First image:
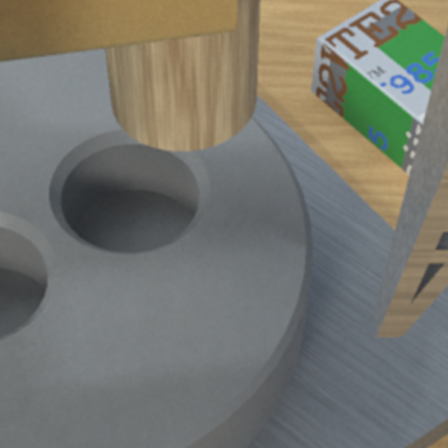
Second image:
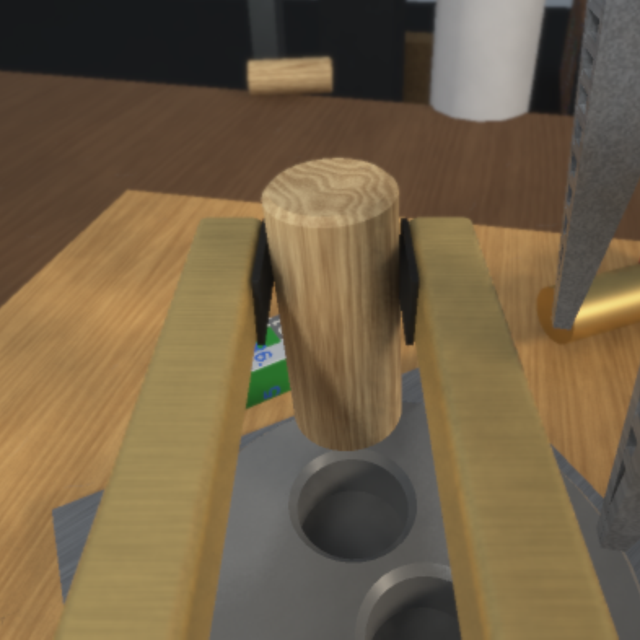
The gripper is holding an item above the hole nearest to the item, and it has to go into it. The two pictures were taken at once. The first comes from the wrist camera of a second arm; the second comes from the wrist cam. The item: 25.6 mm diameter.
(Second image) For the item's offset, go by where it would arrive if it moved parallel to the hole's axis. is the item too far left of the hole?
yes
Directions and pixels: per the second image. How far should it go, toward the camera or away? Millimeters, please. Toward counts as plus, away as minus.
+11 mm
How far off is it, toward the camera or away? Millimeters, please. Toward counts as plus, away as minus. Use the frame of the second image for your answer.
-11 mm
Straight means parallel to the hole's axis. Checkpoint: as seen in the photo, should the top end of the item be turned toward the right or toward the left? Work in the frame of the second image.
right
